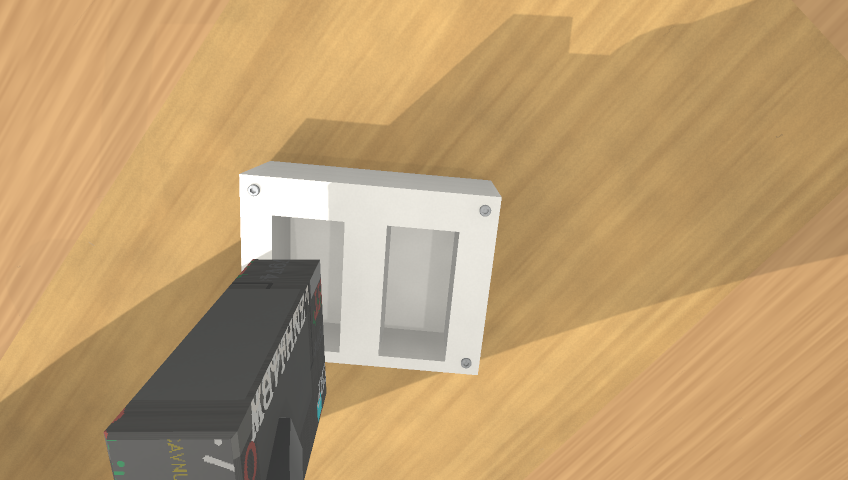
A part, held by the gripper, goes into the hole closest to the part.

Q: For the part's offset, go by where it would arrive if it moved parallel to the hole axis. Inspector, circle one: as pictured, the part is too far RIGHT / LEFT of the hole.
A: Right

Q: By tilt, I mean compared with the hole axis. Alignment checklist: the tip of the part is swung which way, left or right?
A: left

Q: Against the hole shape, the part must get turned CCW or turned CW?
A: CW

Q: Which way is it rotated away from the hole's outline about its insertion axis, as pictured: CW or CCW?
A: CCW

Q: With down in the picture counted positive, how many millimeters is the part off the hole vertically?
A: 1.5 mm

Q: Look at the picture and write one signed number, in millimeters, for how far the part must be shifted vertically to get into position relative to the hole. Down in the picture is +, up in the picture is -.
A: -1.5 mm
